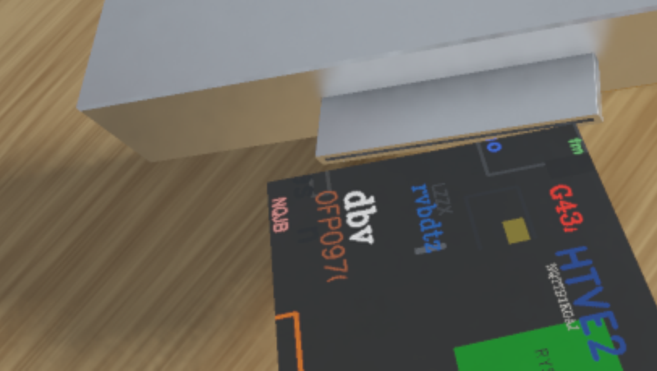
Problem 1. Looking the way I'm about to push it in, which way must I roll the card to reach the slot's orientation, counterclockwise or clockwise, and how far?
Counterclockwise, 18°.
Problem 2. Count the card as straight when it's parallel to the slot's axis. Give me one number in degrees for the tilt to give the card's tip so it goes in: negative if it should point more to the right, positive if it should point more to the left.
-12°
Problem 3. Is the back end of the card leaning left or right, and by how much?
Right, 12°
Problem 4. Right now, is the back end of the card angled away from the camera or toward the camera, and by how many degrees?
Toward the camera, 22 degrees
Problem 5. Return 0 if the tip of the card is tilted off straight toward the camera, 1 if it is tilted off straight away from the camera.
1
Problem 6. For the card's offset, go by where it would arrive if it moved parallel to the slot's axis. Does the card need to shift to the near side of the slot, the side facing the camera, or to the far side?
far
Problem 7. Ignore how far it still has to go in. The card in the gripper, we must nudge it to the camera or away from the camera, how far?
Away from the camera, 16 mm.
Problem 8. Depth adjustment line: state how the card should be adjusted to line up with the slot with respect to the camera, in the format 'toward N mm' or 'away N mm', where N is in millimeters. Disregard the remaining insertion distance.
away 16 mm
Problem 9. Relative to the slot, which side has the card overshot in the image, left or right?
Left
